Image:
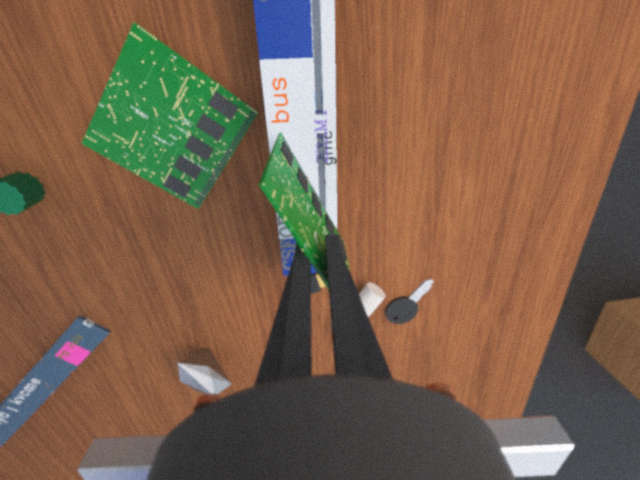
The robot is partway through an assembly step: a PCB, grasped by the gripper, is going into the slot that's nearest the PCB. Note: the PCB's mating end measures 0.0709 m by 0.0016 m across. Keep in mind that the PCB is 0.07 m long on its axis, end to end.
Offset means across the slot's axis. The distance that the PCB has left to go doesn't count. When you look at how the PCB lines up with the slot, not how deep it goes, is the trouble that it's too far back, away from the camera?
No
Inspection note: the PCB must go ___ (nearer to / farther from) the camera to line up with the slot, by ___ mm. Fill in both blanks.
Farther from, 9.1 mm
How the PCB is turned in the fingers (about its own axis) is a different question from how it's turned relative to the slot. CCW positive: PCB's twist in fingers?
+25.9°
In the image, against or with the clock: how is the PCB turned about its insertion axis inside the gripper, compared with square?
against the clock
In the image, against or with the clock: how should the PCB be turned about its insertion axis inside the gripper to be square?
with the clock
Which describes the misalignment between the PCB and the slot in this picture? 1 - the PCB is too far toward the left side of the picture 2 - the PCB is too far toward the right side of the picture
1
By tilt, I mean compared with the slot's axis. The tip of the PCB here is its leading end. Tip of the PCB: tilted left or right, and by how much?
Right by 4.8°
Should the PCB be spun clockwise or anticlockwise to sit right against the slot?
clockwise
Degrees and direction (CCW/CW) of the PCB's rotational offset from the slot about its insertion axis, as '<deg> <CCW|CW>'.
25.9 CCW
